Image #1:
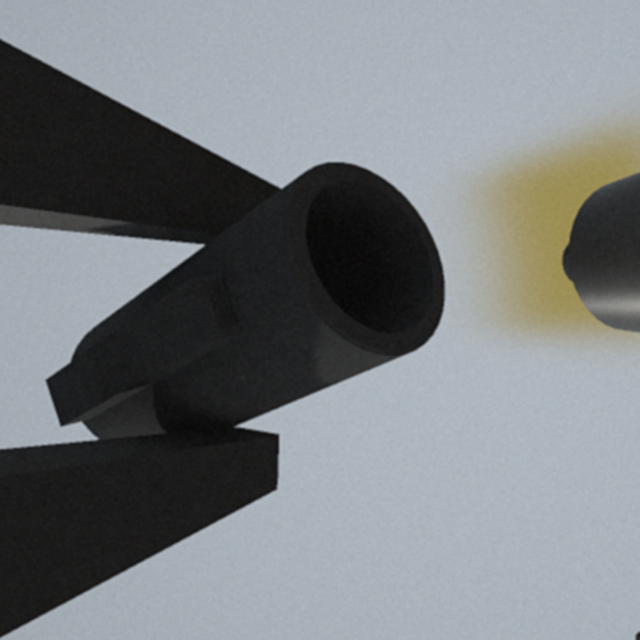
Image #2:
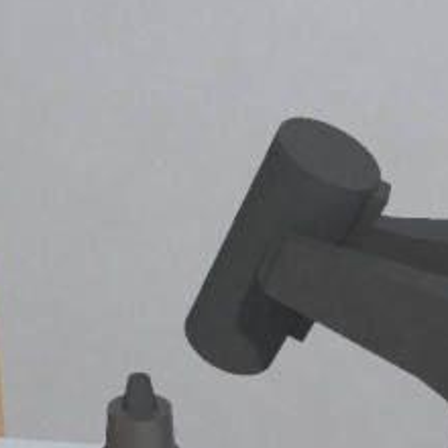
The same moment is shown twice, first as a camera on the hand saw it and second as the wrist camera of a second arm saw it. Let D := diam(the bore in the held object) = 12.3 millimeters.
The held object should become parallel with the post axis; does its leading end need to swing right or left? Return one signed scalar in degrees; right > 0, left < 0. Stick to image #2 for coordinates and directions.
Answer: 20
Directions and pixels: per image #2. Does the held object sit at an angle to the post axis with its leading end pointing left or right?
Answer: left
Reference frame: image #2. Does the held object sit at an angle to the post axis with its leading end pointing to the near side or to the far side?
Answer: far side
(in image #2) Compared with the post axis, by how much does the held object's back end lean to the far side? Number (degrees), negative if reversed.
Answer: -19
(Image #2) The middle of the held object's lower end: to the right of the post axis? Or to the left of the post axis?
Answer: right
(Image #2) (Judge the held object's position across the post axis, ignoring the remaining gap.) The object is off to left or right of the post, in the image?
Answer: Right
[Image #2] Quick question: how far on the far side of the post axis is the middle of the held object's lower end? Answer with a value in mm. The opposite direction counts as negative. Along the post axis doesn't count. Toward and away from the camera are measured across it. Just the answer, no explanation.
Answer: 0.6
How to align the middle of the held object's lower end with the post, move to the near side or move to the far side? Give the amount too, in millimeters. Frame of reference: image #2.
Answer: 0.6 mm to the near side
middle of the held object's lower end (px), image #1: [374, 255]
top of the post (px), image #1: [580, 261]
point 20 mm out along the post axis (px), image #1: [458, 275]
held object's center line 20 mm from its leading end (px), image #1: [233, 335]
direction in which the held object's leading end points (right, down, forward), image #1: [0.74, -0.31, -0.60]
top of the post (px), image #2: [139, 377]
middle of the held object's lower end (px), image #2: [228, 341]
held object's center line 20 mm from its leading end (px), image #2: [279, 247]
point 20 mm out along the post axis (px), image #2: [136, 259]
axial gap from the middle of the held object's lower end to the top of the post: 6.2 mm
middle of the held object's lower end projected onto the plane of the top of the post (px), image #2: [228, 376]
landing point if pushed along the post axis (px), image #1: [409, 248]
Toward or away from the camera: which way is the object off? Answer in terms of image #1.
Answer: Toward the camera
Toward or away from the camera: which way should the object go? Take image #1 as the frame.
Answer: Away from the camera
